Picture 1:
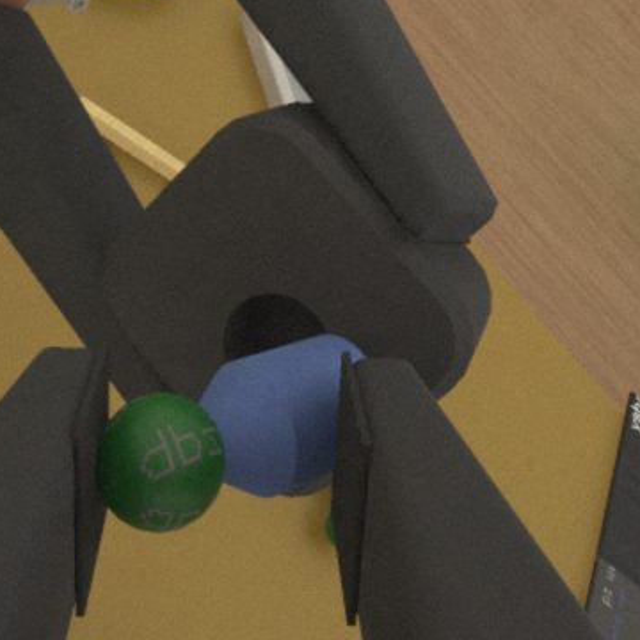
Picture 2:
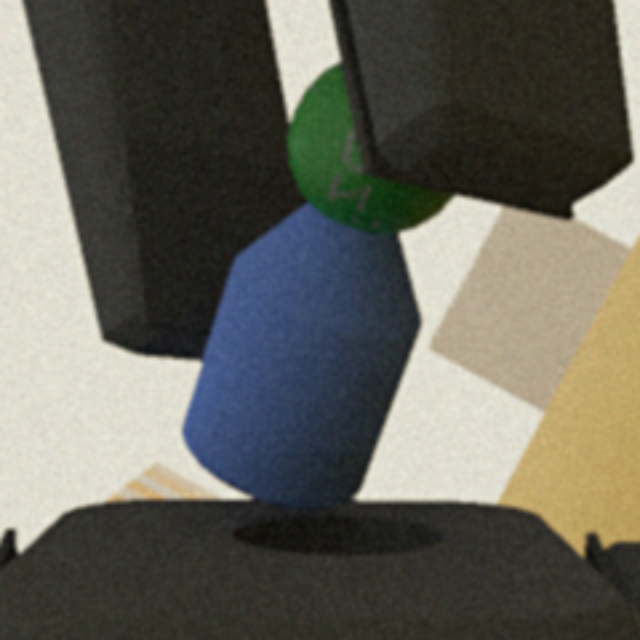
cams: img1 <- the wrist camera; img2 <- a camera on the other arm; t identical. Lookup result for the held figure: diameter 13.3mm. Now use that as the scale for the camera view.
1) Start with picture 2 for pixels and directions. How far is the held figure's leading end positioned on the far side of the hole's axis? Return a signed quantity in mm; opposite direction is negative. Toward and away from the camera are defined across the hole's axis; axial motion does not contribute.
8.0

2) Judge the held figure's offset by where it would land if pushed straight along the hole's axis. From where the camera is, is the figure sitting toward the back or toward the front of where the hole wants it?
back

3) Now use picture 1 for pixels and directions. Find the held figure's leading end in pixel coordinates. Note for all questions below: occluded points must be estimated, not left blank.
(340, 395)

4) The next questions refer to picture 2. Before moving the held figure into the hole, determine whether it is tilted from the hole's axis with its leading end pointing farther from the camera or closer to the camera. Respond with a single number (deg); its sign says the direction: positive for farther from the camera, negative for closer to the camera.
21

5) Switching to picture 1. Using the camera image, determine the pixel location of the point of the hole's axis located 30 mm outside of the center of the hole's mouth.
(151, 473)

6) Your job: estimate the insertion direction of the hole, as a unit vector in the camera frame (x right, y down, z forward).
[0.39, -0.12, 0.91]

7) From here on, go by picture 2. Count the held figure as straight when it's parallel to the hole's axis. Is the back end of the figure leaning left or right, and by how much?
Right, 17°

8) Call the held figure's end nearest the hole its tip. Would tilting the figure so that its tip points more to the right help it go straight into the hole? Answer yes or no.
yes

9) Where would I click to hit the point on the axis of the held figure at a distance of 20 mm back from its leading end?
(361, 197)

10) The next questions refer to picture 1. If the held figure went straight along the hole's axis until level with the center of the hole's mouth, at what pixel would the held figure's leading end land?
(350, 382)

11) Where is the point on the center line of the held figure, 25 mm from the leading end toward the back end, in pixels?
(149, 465)

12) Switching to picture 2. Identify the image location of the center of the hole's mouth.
(338, 534)

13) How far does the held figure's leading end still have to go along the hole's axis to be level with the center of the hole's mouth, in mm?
3.7 mm

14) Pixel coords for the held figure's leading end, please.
(271, 458)

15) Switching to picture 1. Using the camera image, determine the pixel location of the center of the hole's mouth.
(276, 350)

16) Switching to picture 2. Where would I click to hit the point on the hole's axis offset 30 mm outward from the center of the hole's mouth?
(342, 66)

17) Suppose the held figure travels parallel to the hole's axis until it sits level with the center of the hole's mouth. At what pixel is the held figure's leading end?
(270, 512)

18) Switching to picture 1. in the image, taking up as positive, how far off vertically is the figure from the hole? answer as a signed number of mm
-2.3 mm
